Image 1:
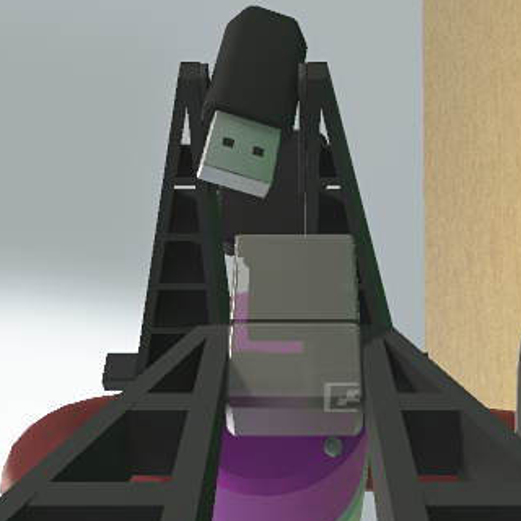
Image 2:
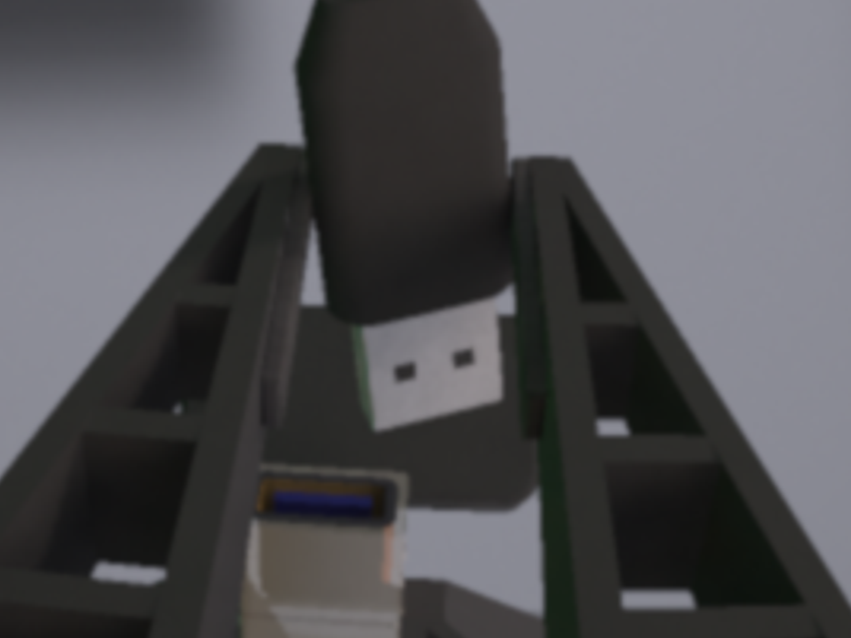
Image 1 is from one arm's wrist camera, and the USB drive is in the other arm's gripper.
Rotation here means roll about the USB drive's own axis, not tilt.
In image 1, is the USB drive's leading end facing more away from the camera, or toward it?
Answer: toward

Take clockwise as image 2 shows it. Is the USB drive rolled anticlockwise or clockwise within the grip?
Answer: anticlockwise

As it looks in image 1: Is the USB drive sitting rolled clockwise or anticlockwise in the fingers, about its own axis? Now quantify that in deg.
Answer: clockwise, 18 deg

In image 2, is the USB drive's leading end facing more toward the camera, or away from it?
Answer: away
